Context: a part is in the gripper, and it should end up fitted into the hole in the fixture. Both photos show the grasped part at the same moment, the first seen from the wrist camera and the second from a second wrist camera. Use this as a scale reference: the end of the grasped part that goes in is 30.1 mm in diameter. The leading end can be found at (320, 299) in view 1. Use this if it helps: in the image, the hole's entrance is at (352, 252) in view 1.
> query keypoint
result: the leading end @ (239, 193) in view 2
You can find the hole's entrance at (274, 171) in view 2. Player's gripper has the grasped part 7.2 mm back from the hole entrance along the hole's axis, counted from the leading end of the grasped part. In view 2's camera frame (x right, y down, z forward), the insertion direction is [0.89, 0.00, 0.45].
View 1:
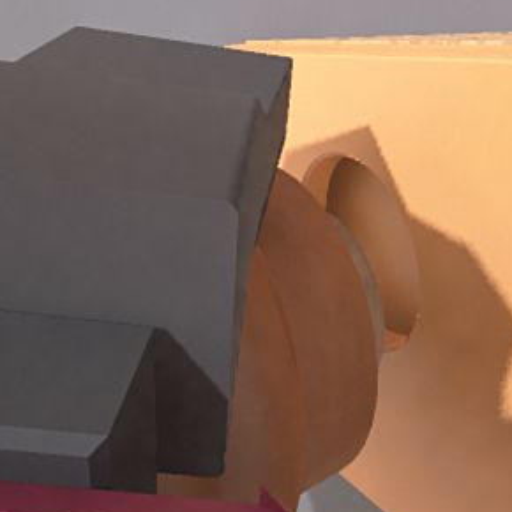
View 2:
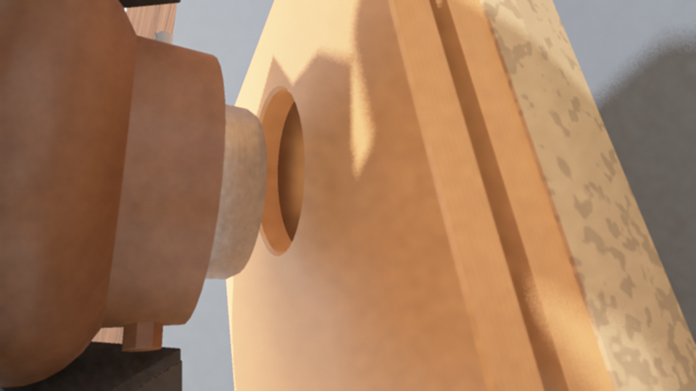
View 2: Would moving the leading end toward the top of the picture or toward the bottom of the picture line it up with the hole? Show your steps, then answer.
Leading end at (239, 193), hole at (274, 171)
Gap along the axis ≈ 7.2 mm
Pushed straight in, it lands at (278, 193)
Its miss has a component of 22.0 px toward the bottom of the picture
Scale that way ≈ 5.29 px/mm
Offset = 22.0 / 5.29 = 4.2 mm
Answer: Up
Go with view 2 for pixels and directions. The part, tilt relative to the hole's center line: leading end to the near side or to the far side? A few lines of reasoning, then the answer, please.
If it were straight, the part would be seen about 77° from end-on
It's seen about 75° from end-on
Its rear end leans 77 - 75 = 2° to the near side, so its leading end points to the far side
Answer: Far side
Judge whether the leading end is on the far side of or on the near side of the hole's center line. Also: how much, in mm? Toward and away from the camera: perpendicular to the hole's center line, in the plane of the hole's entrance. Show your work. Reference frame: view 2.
View 2: leading end at (239, 193), hole at (274, 171)
View 1: leading end at (320, 299), hole at (352, 252)
Let g be the gap along the axis, d the offset away from view 2's camera, and s the offset downward in view 2
s ≈ 4.1 mm
In view 2 it looks 6.0 mm out along the axis: 0.96 g + 0.3 d - 0.01 s = 6.0
In view 1 it looks 4.9 mm across the axis (down is positive): -0.75 d + 0.66 s = 4.9
Solving: g = 7.2 mm, d = -2.9 mm
Answer: 2.9 mm to the near side
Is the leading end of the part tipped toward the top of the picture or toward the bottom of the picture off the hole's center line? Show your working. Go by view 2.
Leading end at (239, 193)
30 mm back along its center line: (35, 171)
If it were straight, that would be at (35, 193)
The difference has a component of 21.7 px toward the top of the picture
At about 6.83 px/mm, that's 21.7 / 6.83 = 3.2 mm
Its rear end leans asin(3.2 / 30) = 6° that way, so its leading end points toward the bottom of the picture
Answer: Down
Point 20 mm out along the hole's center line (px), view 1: (235, 296)
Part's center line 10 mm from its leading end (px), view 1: (263, 319)
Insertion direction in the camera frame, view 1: [0.77, -0.20, 0.61]
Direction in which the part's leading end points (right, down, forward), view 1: [0.72, -0.13, 0.68]
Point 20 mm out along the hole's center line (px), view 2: (160, 168)
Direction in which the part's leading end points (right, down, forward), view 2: [0.87, 0.10, 0.49]
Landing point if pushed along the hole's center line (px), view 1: (358, 283)
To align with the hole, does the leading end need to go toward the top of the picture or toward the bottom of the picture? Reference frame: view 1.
Up
